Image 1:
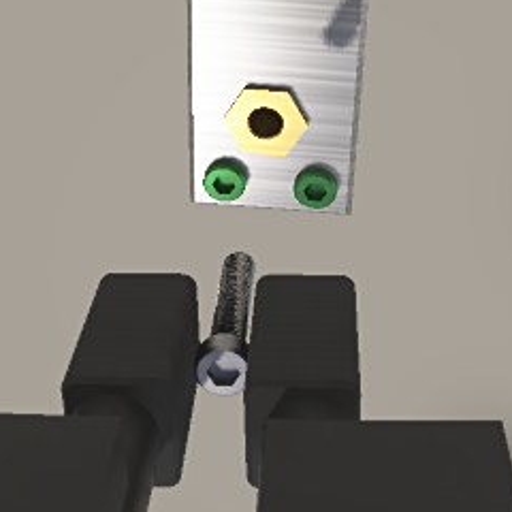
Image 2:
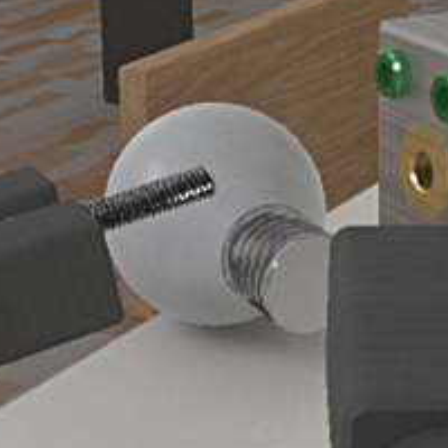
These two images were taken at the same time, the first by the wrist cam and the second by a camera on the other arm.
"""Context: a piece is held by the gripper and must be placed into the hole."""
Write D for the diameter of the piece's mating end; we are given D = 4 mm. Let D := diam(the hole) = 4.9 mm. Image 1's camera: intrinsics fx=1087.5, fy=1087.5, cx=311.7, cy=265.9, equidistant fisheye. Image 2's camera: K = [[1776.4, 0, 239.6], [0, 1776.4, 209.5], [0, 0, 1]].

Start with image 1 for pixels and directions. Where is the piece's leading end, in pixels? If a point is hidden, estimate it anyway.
(239, 265)
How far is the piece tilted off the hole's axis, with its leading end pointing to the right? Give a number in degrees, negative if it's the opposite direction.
-1
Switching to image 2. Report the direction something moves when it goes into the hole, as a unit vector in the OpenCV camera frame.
[0.90, -0.15, 0.41]
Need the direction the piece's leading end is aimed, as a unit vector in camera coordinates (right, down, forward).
[0.90, -0.31, 0.30]
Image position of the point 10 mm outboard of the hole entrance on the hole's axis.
(350, 183)
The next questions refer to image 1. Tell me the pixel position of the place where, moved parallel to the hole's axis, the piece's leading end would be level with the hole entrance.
(264, 143)
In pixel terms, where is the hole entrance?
(265, 123)
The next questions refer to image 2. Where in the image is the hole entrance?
(421, 171)
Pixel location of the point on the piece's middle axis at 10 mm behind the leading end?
(129, 206)
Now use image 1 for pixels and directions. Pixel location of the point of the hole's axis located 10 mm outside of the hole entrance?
(257, 161)
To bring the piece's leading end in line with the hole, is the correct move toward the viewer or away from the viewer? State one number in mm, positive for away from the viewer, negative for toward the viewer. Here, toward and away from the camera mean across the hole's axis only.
-3.3
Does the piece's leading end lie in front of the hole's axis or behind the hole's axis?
behind
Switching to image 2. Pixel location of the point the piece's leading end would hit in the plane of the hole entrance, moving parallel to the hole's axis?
(422, 145)
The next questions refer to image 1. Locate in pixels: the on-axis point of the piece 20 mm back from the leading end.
(226, 352)
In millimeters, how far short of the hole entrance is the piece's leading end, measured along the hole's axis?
28.4 mm
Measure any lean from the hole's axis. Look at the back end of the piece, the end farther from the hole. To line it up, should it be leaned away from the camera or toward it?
Away
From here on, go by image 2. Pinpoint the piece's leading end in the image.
(209, 179)
